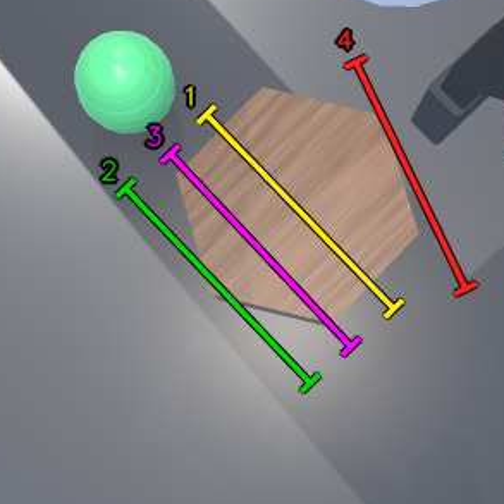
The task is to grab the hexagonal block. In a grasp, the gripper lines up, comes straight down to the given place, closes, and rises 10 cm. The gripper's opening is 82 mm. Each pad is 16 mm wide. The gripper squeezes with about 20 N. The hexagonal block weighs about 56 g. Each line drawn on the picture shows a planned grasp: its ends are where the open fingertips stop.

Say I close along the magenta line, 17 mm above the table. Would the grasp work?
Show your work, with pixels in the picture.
Open fingertips: (170, 153) and (351, 346)
Way in: clear.
The fingers overlap it by 10 mm from their tips.
Width at the pads: 63 mm
Once gripped, the pads press on it head-on.
Weight: about 56 g
Center of mass: (296, 213), 17 mm horizontally from the middle of where it's gripped
The pads can hold that.
Answer: Yes
